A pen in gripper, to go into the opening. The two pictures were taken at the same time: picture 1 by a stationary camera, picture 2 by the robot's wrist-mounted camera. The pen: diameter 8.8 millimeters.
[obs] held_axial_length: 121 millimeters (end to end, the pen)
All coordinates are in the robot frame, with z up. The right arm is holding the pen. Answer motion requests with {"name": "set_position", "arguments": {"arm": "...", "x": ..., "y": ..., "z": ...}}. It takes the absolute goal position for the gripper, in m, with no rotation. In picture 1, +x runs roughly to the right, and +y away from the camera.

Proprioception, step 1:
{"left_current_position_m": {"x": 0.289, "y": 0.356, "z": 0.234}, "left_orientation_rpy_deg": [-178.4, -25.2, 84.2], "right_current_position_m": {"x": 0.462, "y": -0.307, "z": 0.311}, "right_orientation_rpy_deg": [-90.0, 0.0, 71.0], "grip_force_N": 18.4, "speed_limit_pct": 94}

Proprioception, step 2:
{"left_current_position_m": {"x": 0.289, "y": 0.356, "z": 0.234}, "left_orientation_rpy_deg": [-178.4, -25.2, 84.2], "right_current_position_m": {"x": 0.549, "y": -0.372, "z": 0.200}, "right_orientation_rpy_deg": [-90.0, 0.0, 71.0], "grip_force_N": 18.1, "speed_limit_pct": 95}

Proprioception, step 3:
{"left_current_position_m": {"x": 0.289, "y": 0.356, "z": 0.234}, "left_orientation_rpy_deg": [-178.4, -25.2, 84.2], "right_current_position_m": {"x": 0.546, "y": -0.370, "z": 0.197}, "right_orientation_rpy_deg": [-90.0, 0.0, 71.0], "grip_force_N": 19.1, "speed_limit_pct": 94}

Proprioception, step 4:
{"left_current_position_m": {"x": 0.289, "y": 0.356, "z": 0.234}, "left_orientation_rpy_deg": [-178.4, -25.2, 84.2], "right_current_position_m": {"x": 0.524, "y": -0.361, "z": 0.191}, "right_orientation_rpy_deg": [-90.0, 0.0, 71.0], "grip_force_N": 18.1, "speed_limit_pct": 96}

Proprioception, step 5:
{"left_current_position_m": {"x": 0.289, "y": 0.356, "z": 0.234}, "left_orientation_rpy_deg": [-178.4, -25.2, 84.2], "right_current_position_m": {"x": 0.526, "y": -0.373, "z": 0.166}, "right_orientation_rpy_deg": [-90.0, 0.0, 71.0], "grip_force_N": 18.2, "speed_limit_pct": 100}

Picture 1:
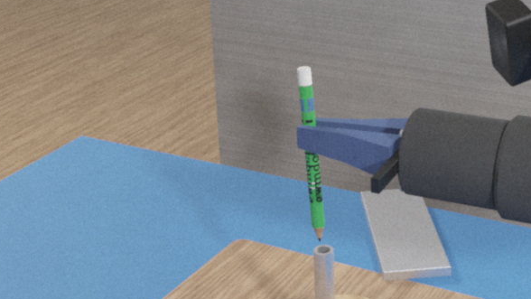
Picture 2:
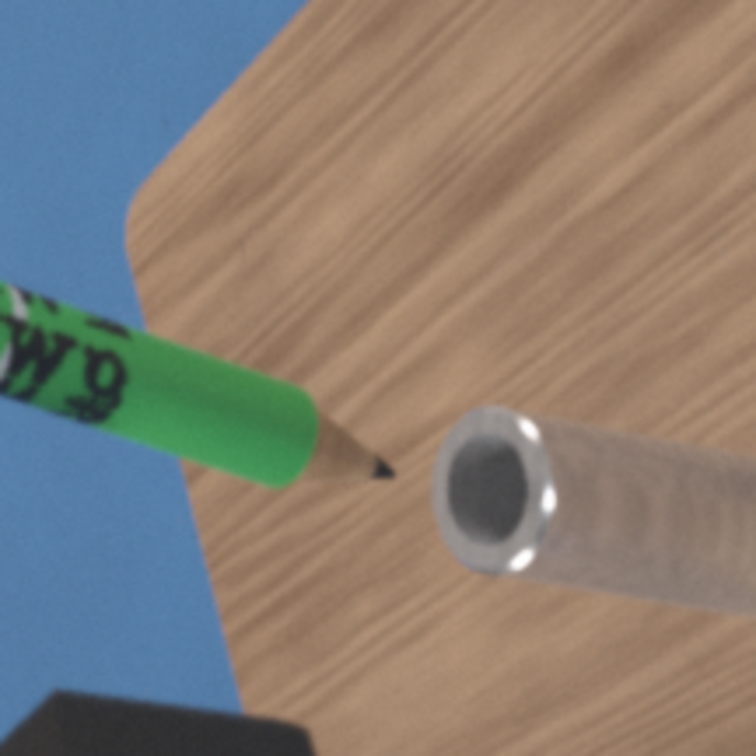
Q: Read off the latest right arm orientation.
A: [-90.0, 0.0, 71.0]

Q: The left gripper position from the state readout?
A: {"x": 0.289, "y": 0.356, "z": 0.234}

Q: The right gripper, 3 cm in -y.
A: {"name": "set_position", "arguments": {"arm": "right", "x": 0.526, "y": -0.403, "z": 0.166}}
